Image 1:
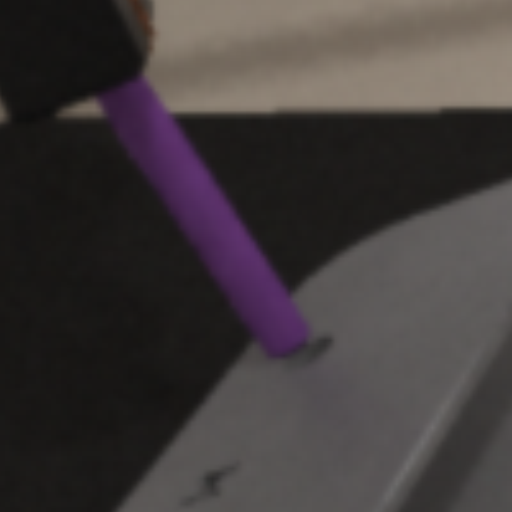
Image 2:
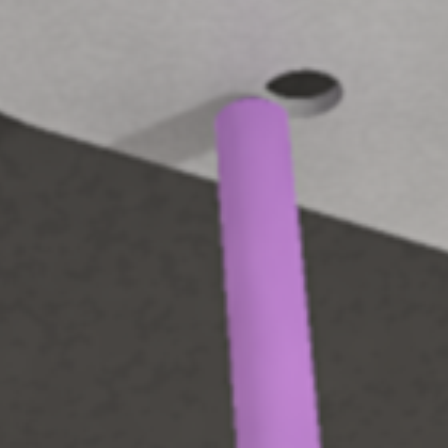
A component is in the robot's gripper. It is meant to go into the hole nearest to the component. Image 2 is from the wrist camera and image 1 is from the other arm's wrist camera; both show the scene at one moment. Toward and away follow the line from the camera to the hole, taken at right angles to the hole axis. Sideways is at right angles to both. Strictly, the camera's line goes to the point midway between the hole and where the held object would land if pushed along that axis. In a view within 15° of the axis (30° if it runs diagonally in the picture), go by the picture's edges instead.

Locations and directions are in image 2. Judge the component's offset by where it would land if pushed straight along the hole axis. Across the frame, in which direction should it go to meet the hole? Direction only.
right

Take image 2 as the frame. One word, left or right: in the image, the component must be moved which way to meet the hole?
right

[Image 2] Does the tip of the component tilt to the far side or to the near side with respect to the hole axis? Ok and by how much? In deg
far side, 1°

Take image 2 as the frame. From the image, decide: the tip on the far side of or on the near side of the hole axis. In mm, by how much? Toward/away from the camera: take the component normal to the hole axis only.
far side, 1.7 mm

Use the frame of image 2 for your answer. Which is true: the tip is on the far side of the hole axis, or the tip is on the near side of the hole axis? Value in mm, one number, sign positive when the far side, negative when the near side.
1.7

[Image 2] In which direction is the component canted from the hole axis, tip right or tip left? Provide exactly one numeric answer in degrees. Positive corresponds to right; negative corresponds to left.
-2
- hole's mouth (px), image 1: (308,353)
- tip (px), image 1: (292,348)
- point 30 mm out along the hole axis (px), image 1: (168,151)
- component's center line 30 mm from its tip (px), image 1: (159,148)
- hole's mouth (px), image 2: (302,94)
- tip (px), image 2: (250,111)
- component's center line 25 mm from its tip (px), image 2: (272,374)
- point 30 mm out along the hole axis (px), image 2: (320,422)
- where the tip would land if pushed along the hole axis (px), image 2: (250,109)
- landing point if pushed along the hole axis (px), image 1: (293,349)

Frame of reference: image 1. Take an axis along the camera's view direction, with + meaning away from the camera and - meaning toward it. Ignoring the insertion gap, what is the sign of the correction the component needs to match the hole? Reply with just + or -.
-
